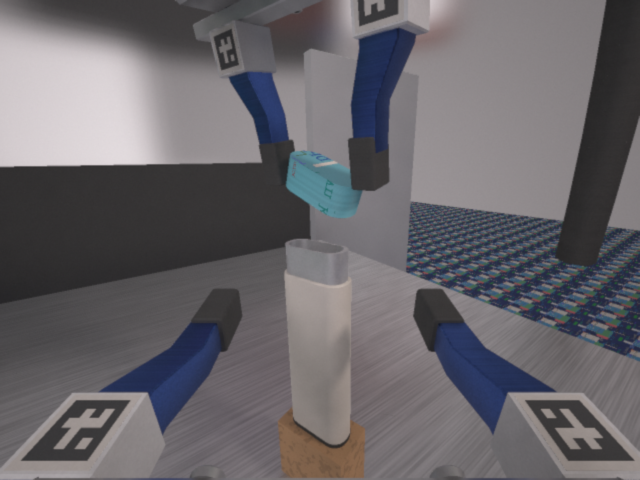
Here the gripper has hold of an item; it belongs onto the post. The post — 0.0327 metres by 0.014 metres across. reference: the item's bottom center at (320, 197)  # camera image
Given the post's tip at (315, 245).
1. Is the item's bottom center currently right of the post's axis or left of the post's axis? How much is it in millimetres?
Right, 2.7 mm
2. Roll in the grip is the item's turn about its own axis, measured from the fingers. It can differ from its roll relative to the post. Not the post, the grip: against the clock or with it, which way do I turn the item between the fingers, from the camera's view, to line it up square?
against
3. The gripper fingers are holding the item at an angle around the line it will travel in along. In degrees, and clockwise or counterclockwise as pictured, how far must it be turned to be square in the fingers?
8 degrees, counterclockwise
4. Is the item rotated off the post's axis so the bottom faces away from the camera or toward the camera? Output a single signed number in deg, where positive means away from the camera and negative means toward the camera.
20
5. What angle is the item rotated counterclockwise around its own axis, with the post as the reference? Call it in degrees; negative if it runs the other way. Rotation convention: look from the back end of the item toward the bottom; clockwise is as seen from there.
-6
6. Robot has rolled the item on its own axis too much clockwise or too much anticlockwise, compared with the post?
clockwise
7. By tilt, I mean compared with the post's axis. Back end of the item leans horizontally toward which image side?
Right
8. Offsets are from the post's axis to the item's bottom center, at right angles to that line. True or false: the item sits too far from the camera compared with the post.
True
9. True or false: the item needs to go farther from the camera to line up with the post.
False
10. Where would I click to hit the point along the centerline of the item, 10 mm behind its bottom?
(324, 177)
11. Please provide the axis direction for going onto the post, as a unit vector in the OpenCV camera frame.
[0.02, 0.96, 0.27]
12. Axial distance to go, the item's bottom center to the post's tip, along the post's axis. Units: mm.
22.1 mm
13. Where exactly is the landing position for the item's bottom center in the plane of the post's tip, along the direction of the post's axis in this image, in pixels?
(321, 243)
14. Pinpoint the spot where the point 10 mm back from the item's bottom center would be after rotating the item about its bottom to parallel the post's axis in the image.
(319, 174)
